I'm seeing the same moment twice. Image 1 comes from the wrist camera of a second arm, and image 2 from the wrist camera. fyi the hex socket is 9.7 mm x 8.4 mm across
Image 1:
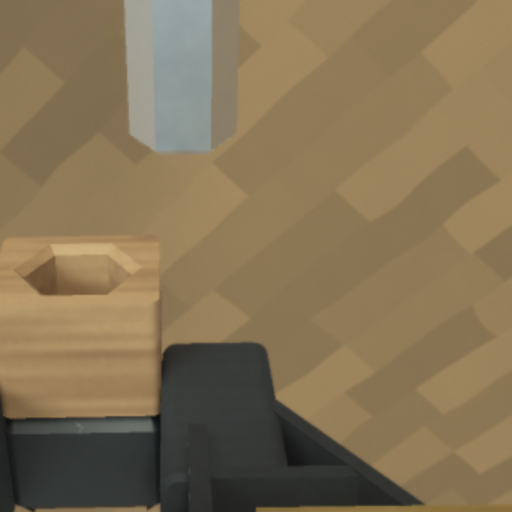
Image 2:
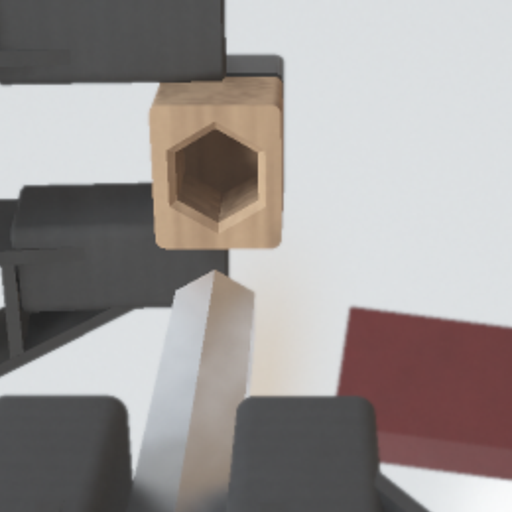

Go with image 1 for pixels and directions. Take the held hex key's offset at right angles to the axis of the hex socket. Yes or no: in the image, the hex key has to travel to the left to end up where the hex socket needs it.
Yes
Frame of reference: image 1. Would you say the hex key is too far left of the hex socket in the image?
No
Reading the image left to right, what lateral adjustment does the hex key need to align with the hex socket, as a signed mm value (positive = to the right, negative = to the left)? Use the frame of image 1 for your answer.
-9.6 mm
